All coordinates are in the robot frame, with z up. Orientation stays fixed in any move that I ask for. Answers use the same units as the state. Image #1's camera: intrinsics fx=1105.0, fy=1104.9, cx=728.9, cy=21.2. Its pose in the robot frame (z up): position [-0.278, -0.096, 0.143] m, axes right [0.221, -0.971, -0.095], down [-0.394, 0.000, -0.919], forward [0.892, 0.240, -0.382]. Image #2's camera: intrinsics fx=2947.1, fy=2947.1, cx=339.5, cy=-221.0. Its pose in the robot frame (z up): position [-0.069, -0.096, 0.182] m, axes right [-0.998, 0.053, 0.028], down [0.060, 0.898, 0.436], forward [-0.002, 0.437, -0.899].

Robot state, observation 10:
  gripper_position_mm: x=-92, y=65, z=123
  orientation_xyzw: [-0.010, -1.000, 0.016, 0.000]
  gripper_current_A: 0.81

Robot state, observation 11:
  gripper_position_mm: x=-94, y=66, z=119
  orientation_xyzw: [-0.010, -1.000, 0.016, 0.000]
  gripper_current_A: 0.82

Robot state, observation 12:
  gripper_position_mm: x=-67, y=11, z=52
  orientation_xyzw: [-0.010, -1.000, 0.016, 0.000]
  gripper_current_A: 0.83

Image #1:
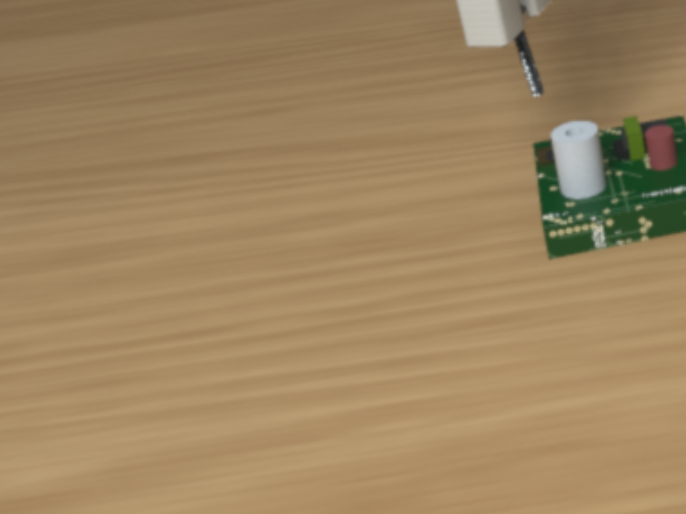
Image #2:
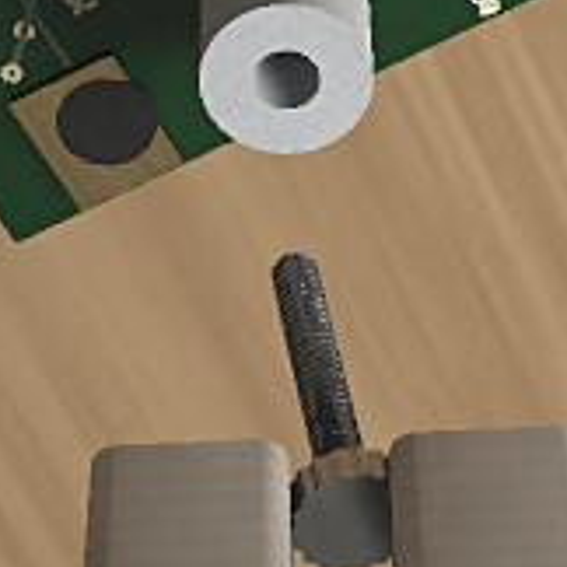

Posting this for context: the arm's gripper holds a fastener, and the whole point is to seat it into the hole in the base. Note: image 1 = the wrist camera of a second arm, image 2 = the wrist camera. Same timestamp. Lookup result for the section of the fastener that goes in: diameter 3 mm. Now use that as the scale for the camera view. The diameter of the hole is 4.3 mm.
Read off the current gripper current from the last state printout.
0.83 A
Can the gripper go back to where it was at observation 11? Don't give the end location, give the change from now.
x=-27, y=55, z=67
